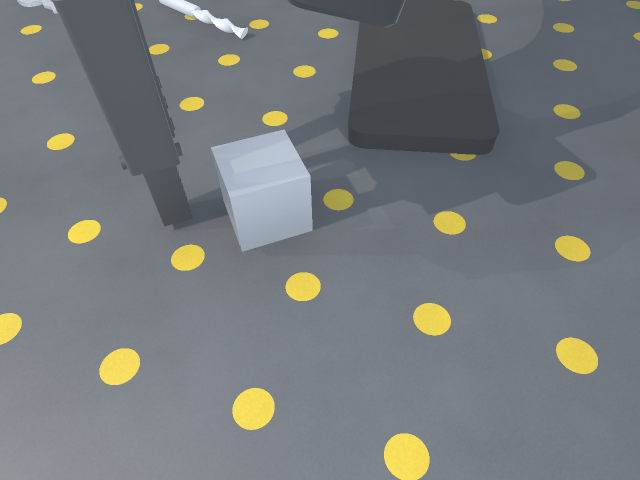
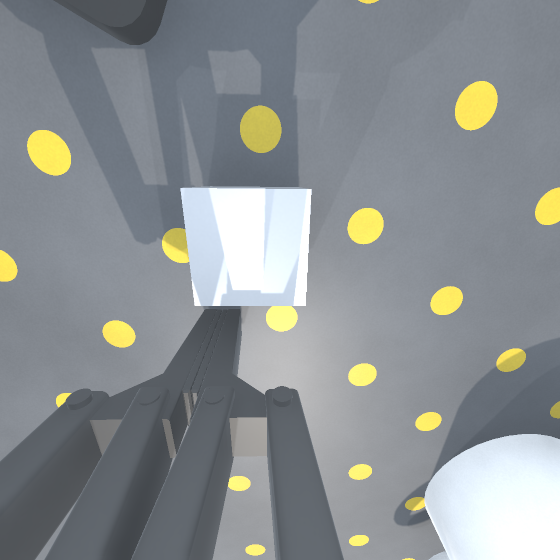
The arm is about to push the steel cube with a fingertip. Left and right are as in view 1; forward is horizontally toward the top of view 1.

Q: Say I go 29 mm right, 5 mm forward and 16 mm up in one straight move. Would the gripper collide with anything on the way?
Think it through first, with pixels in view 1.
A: Path of the gripper's tip: (175, 211) to (237, 174)
Height above the table: 4 mm to 20 mm
After 18 mm, a finger hits the steel cube at (221, 184).
Answer: Yes.
